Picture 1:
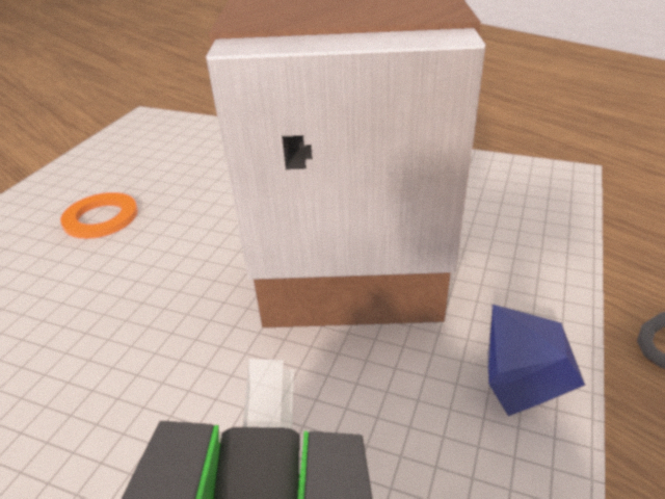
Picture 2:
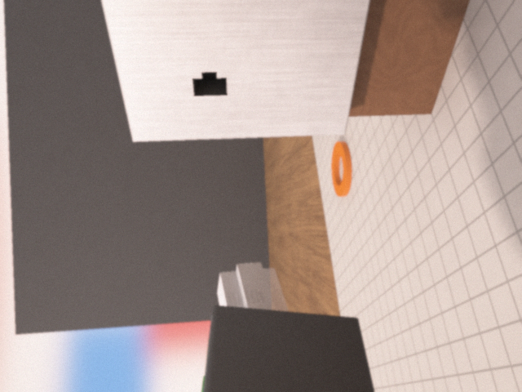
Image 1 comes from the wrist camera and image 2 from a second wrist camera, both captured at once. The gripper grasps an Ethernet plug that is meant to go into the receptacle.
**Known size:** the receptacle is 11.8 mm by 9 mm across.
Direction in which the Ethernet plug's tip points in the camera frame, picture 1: [-0.03, -0.73, 0.69]
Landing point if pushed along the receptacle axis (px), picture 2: [230, 91]
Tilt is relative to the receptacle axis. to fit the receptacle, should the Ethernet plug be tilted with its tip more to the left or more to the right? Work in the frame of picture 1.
right
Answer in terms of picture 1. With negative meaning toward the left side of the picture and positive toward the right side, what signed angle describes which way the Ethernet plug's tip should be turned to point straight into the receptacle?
+3°
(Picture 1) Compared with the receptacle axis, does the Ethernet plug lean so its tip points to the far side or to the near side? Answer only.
Near side
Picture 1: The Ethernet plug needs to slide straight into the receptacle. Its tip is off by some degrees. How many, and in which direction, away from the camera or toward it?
8 degrees, toward the camera.
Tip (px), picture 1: [266, 374]
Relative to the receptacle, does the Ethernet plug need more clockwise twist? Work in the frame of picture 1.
No.
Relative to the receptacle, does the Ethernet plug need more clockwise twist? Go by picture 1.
No.
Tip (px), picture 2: [245, 279]
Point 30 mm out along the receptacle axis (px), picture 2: [210, 135]
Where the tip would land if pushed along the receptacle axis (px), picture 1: [291, 172]
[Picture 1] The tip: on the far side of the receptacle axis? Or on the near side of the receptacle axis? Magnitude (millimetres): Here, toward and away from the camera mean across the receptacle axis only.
Far side, 7 mm
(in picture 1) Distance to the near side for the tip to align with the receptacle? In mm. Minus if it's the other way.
+7
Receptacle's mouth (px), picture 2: [210, 87]
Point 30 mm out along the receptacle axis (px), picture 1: [287, 205]
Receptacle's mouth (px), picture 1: [294, 152]
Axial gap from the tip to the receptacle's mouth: 82 mm
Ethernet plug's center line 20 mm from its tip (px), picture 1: [259, 473]
